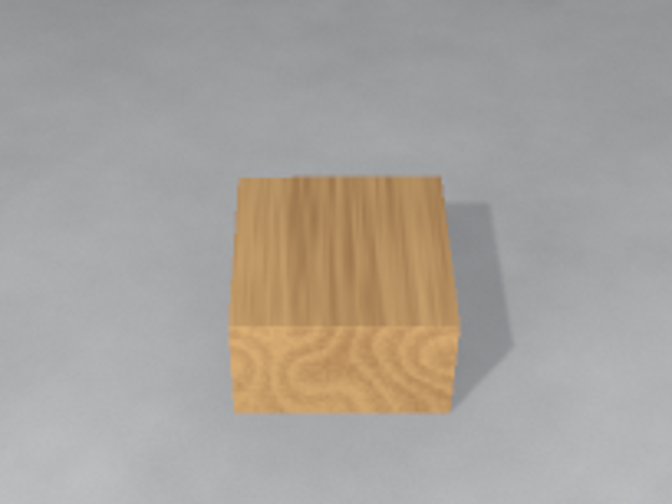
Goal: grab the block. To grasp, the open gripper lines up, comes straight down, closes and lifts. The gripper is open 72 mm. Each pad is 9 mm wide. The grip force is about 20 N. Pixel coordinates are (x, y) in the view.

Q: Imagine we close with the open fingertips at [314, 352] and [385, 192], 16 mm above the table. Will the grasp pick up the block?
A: No
